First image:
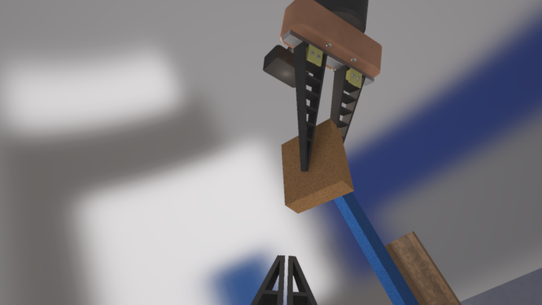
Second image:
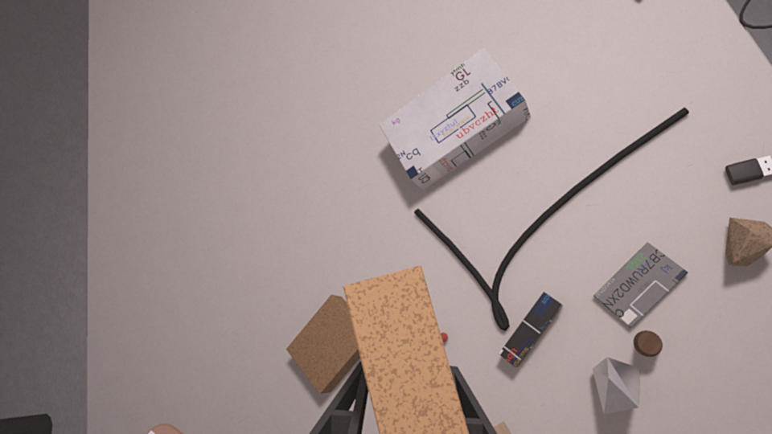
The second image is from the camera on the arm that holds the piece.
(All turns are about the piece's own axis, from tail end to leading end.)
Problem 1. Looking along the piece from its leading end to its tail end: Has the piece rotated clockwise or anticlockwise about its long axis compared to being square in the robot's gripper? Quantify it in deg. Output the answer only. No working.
18 degrees clockwise
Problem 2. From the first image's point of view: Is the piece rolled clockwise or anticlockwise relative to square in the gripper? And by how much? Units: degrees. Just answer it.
18 degrees clockwise
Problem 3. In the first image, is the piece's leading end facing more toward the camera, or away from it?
toward
